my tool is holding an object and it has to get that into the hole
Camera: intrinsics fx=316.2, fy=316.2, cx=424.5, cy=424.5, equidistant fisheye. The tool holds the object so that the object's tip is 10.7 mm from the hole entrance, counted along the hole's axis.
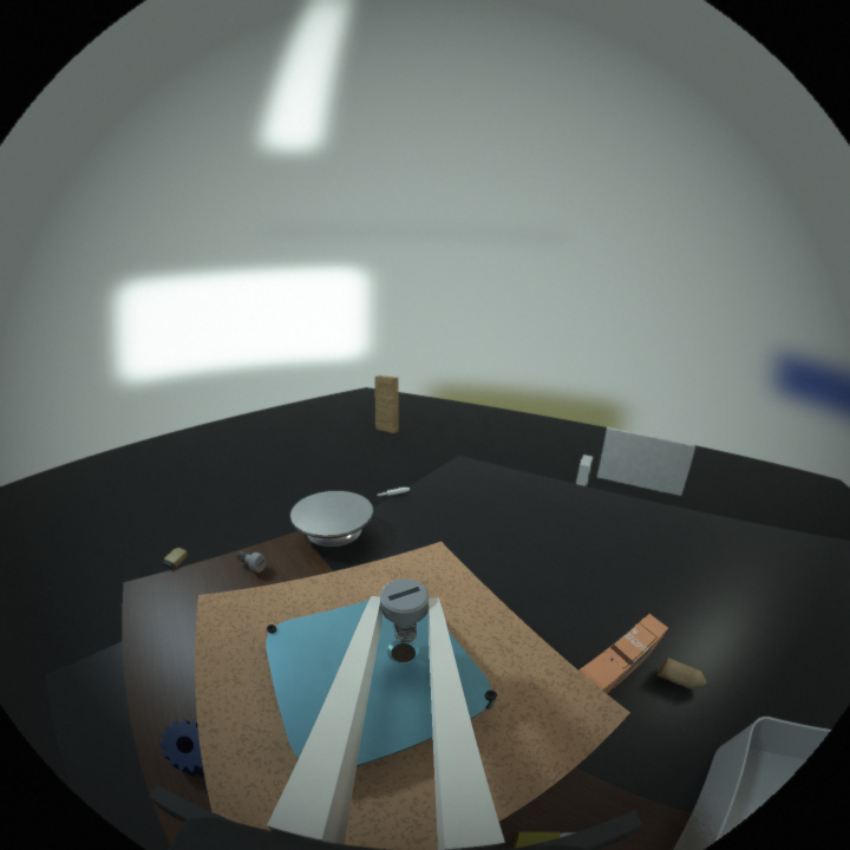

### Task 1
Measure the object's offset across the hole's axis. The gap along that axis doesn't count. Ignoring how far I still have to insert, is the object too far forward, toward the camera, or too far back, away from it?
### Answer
It's too far back.
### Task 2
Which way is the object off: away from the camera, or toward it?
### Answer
away
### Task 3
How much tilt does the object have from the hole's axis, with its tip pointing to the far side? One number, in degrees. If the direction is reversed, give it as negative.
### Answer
0
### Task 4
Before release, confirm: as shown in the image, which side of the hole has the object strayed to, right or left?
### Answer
Right
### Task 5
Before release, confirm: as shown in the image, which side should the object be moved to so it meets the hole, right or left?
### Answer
Left
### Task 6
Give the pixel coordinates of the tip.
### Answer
(405, 635)
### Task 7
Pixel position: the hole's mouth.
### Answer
(403, 651)
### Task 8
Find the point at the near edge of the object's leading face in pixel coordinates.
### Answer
(406, 643)
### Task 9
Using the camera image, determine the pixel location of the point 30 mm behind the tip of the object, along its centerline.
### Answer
(404, 600)
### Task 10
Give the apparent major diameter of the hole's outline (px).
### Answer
25 px
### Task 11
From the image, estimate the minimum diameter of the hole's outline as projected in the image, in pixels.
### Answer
19 px
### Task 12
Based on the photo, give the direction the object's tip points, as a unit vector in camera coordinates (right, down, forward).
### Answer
[-0.02, 0.96, 0.29]
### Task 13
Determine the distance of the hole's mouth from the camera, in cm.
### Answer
18.7 cm
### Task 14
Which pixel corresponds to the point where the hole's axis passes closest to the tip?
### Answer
(402, 640)
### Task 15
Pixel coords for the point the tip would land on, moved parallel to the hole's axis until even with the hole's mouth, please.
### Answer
(406, 645)
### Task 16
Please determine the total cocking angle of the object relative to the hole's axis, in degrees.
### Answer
0°
